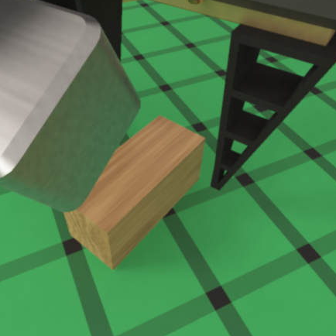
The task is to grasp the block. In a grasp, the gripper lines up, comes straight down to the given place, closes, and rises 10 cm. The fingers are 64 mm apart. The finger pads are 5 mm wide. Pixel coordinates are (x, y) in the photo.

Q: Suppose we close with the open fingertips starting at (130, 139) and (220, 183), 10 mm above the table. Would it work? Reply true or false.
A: true
